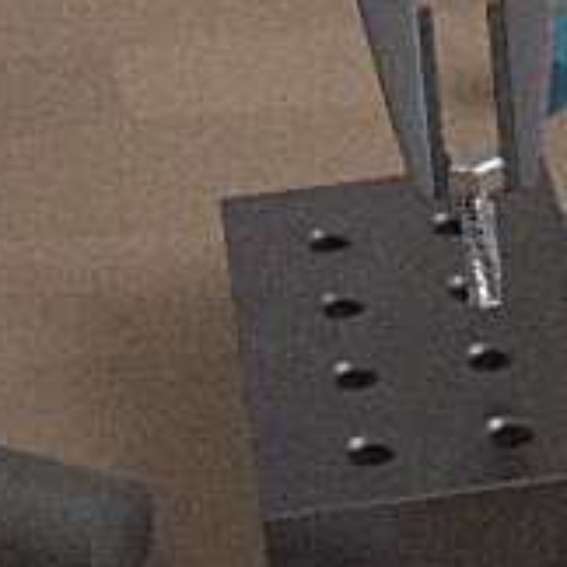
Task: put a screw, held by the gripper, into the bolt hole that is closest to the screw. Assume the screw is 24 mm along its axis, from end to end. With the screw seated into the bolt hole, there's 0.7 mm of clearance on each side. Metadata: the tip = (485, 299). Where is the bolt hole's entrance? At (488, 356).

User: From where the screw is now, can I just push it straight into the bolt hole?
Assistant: Yes. It's lined up and straight, so push it straight in.

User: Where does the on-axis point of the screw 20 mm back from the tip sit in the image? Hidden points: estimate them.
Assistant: (475, 181)

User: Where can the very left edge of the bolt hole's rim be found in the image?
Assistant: (467, 358)

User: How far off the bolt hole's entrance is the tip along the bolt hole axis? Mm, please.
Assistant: 9.8 mm

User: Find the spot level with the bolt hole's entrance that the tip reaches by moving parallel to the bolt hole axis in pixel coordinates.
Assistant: (490, 354)

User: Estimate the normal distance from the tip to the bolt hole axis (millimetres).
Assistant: 0.5 mm

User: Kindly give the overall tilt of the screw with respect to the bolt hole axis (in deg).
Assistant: 0°
